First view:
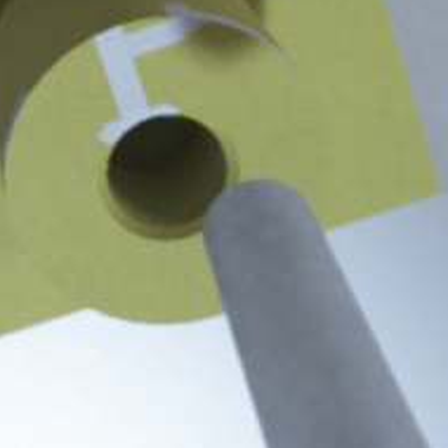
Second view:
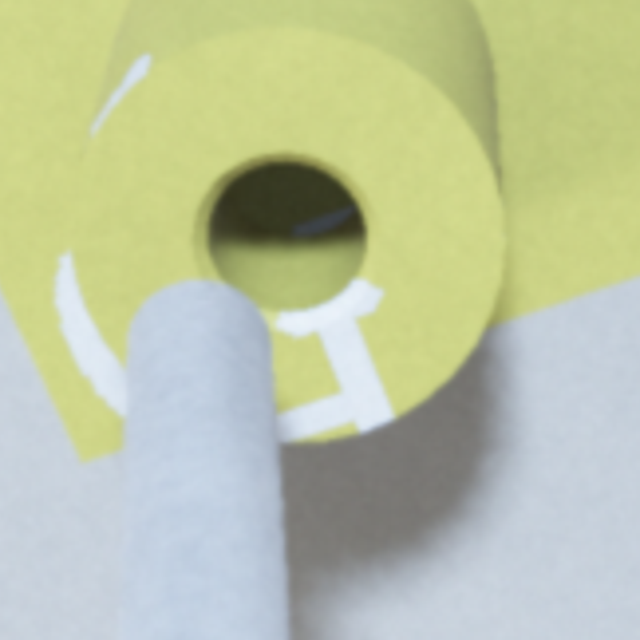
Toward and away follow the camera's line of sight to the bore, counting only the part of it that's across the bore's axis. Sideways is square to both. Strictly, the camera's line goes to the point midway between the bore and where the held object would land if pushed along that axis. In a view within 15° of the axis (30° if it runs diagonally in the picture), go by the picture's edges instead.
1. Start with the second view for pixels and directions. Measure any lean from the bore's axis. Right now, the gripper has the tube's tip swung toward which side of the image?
Left
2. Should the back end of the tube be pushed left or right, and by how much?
Left, 4.4°
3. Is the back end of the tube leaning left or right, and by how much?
Right, 4.4°
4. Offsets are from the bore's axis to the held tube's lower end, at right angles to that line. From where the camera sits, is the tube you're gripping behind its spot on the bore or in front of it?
Behind
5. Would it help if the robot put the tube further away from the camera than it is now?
No
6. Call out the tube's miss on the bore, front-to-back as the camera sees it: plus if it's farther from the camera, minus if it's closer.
+1.2 mm
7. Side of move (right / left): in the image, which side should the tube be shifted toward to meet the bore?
Right
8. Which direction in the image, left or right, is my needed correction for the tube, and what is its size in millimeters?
Right, 3.5 mm
